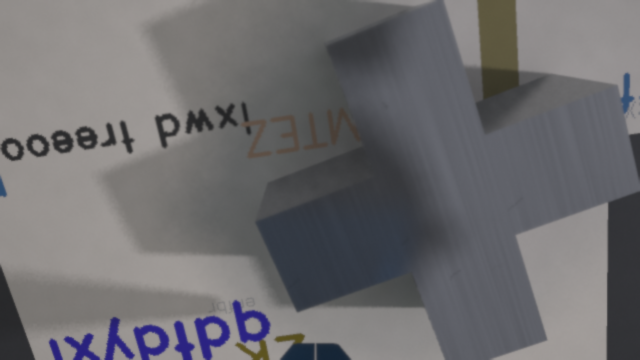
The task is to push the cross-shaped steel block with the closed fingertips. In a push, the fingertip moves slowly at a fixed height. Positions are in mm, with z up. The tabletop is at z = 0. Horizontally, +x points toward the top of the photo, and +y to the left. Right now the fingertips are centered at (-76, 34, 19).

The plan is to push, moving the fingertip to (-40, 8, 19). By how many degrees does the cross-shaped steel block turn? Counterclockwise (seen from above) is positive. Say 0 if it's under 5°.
0
